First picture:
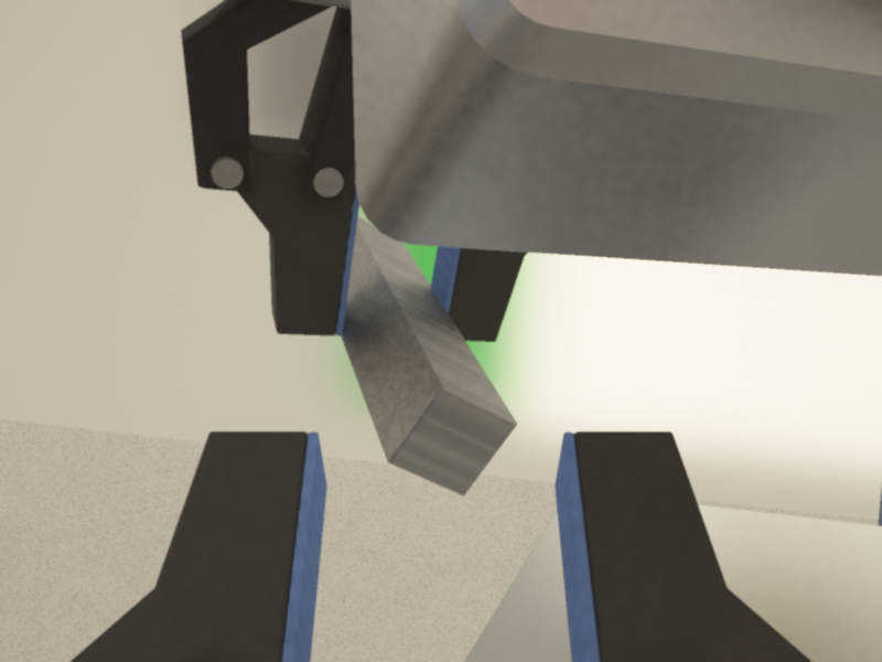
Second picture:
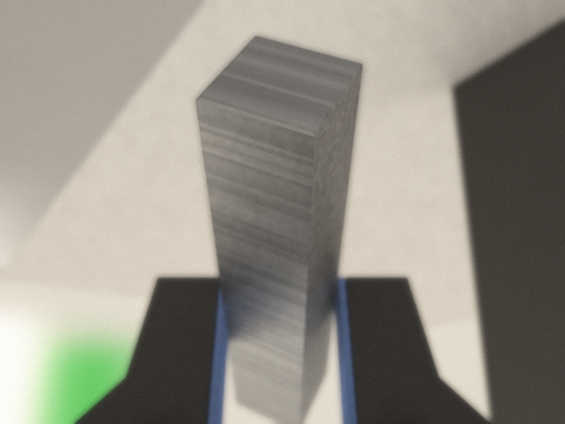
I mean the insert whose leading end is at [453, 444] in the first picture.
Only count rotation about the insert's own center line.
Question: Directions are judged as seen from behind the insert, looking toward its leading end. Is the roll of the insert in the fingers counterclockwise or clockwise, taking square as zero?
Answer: Counterclockwise
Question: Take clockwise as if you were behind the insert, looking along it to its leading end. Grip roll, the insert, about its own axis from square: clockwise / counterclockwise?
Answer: Counterclockwise
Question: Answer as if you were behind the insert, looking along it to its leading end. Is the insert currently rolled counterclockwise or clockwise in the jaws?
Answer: Counterclockwise
